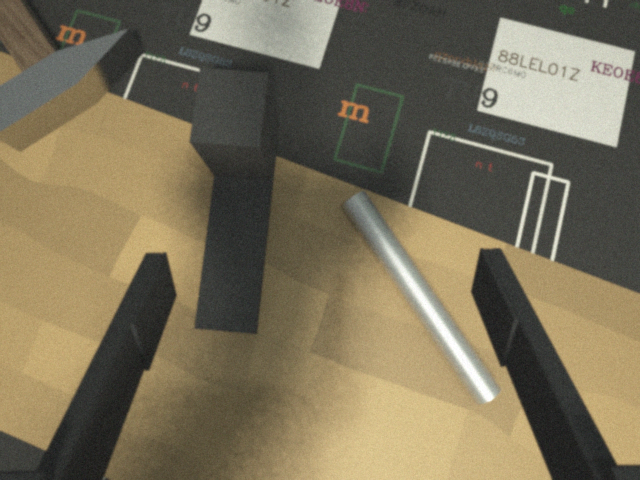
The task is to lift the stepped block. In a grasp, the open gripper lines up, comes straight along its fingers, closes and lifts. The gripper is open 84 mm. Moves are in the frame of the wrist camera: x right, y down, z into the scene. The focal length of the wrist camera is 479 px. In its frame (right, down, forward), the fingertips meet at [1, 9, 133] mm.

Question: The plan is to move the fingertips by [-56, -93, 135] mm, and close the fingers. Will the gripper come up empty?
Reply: No.
